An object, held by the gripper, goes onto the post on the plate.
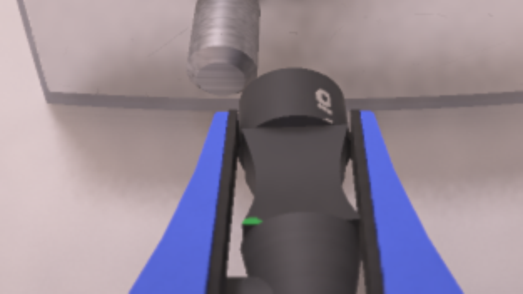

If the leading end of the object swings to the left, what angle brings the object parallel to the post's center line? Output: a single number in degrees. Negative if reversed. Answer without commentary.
-2.3

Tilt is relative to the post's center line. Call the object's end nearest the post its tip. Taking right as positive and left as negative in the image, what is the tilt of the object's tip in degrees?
-2.3°

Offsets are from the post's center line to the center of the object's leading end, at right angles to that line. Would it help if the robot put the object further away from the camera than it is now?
No

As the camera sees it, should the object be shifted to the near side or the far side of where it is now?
the near side

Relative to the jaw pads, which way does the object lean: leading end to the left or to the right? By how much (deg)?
2.6° left

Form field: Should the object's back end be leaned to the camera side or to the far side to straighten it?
The back end should be leaned 4.3° to the far side.
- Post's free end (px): (221, 79)
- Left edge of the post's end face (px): (196, 78)
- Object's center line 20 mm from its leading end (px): (297, 193)
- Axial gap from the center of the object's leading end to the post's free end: 1 mm
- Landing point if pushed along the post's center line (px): (291, 100)
